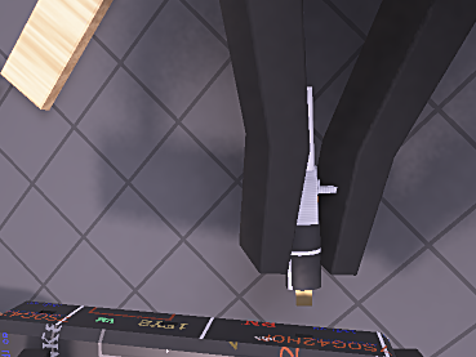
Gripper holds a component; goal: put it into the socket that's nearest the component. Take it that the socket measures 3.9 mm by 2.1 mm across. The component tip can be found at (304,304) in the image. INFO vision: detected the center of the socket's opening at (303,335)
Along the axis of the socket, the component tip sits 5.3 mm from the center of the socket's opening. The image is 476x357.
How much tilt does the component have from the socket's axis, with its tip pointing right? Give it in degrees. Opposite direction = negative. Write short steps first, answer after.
Tip at (304,304)
20 mm back along its center line: (301,221)
If it were straight, that would be at (310,218)
The difference has a component of 9.2 px left
At about 4.63 px/mm, that's 9.2 / 4.63 = 2.0 mm
Its tail end leans asin(2.0 / 20) = 6° that way, so its tip points right
Answer: 6

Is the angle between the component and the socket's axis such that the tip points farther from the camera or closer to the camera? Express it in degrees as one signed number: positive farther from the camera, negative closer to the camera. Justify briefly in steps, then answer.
Tip at (304,304)
20 mm back along its center line: (301,221)
If it were straight, that would be at (310,218)
The difference has a component of 1.9 px closer to the camera
At about 0.66 px/mm, that's 1.9 / 0.66 = 2.9 mm
Its tail end leans asin(2.9 / 20) = 8° that way, so its tip points farther from the camera
Answer: 8

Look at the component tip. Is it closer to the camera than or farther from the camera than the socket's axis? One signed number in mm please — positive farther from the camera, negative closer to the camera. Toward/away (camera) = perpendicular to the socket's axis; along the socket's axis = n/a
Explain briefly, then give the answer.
Tip at (304,304), socket at (303,335)
Gap along the axis ≈ 5.3 mm
Pushed straight in, it lands at (302,325)
Its miss has a component of 10.0 px farther from the camera
Scale that way ≈ 1.6 px/mm
Offset = 10.0 / 1.6 = 6.2 mm
Answer: 6.2
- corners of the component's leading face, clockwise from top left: (296,302), (312,302), (312,306), (296,306)
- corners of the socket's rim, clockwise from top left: (295,333), (312,335), (312,338), (295,336)
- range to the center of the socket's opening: 10.9 cm
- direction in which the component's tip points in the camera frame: [0.10, 0.93, 0.35]
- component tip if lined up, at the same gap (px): (305,313)
